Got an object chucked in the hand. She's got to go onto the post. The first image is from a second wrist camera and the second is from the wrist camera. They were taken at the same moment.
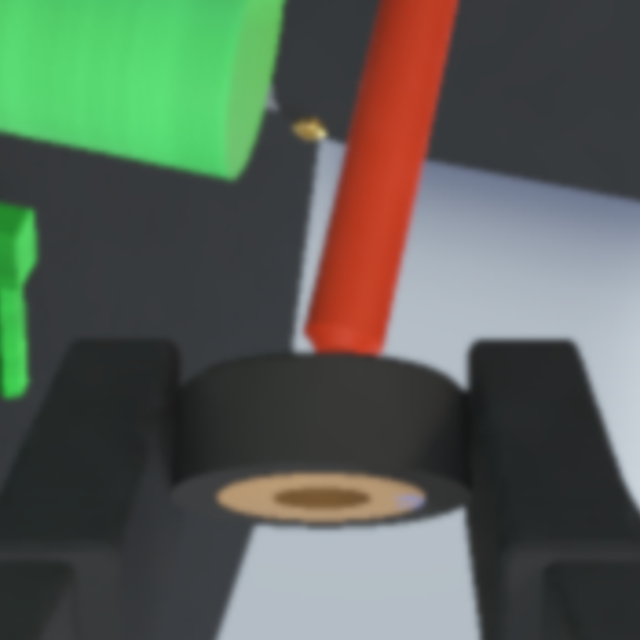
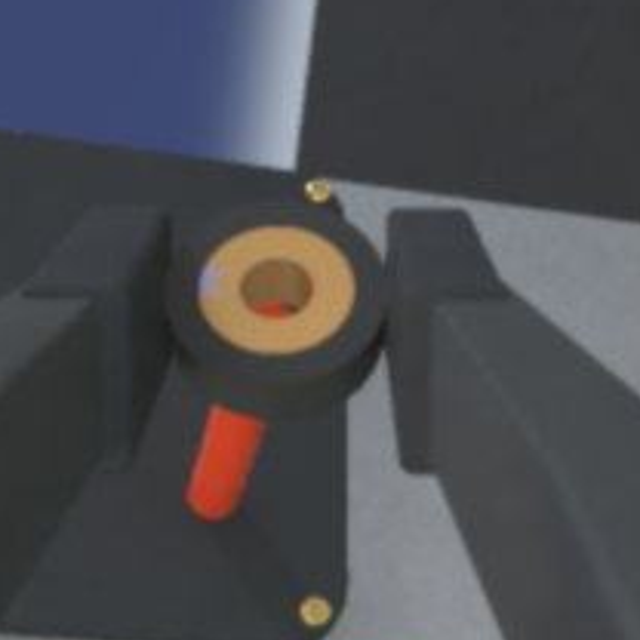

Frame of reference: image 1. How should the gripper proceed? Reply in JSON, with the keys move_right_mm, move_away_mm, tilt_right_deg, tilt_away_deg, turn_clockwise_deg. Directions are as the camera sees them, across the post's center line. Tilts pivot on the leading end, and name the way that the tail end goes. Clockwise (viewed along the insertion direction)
{"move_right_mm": 0.8, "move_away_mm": 5.1, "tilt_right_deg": -12, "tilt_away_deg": 1, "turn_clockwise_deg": 0}
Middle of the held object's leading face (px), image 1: (323, 391)
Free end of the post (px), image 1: (339, 354)
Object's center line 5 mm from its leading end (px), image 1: (322, 447)
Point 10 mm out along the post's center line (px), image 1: (316, 458)
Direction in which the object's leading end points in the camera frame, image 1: [0.00, -0.89, 0.46]
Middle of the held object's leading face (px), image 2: (278, 332)
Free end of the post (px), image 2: (269, 320)
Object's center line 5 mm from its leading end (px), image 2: (277, 309)
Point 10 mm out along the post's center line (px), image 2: (284, 275)
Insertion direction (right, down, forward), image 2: [-0.22, 0.56, 0.80]
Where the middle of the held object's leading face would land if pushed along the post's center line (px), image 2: (271, 354)
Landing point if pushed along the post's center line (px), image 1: (335, 336)
